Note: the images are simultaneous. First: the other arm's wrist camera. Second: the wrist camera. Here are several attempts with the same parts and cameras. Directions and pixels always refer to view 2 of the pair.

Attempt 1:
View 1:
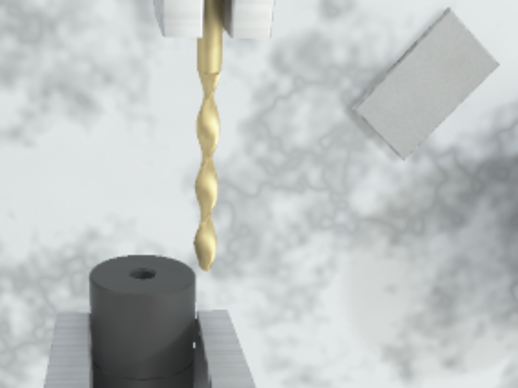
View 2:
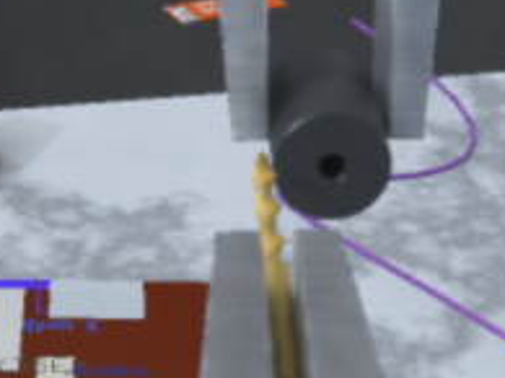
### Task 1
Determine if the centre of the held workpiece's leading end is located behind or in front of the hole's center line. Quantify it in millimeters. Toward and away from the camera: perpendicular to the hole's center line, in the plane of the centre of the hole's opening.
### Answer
In front, 3 mm
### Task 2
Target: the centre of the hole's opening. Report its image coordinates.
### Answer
[332, 168]

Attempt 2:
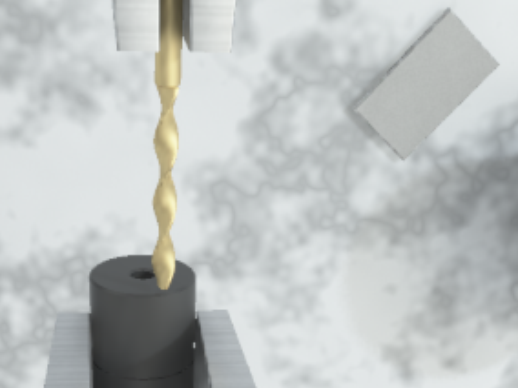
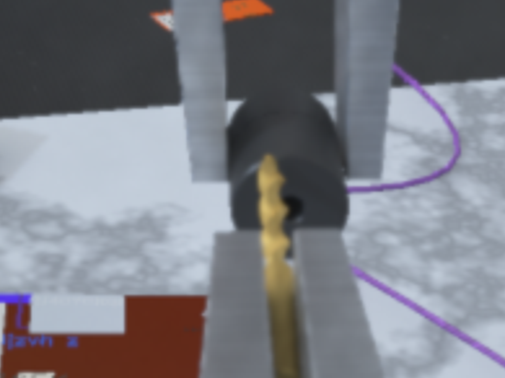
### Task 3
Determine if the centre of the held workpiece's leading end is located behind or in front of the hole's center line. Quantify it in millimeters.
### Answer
In front, 8 mm
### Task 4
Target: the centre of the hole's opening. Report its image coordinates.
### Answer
[290, 210]

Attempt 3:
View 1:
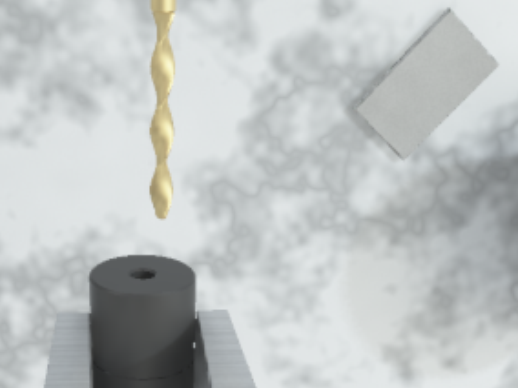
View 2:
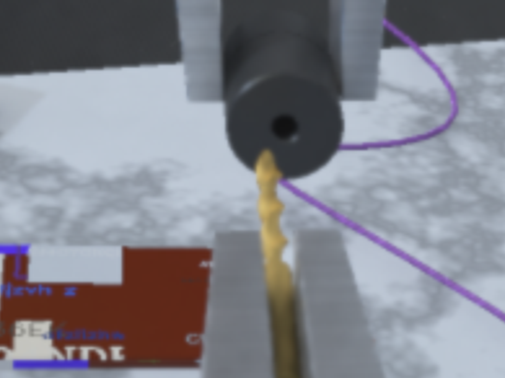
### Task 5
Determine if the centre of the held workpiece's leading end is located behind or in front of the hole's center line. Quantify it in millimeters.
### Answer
0 mm
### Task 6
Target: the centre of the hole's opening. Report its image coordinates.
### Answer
[285, 128]

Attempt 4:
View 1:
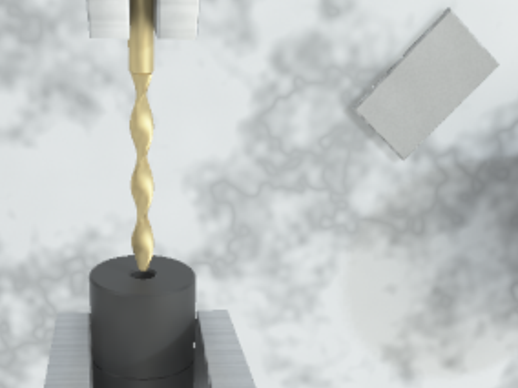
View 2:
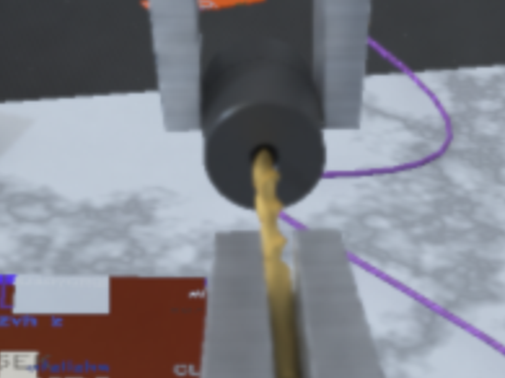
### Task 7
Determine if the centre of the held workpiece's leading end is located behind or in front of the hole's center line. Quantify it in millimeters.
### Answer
0 mm
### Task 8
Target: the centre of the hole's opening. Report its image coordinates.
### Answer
[265, 158]

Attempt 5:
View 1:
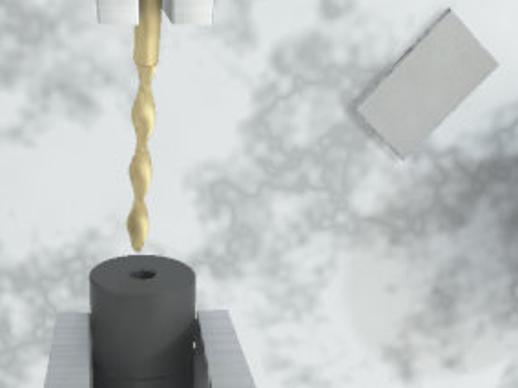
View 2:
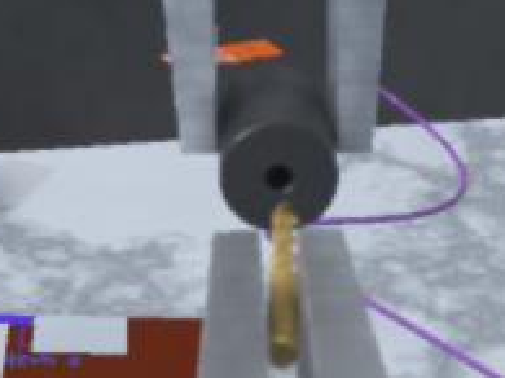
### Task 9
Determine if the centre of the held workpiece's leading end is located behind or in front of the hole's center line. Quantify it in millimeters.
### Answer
Behind, 4 mm
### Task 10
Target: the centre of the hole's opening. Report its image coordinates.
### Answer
[279, 179]

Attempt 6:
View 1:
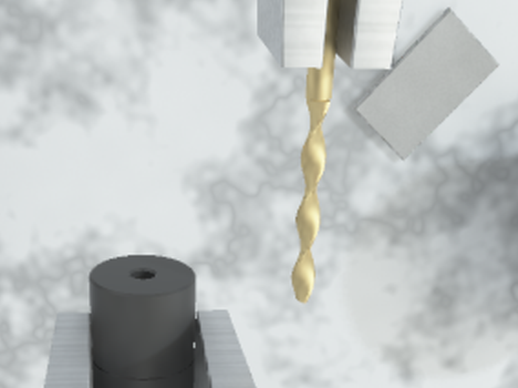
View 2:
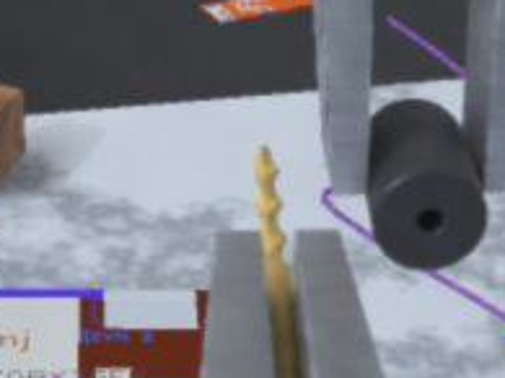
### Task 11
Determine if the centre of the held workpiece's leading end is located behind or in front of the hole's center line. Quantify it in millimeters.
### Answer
In front, 15 mm
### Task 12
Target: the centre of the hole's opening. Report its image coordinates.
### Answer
[430, 222]
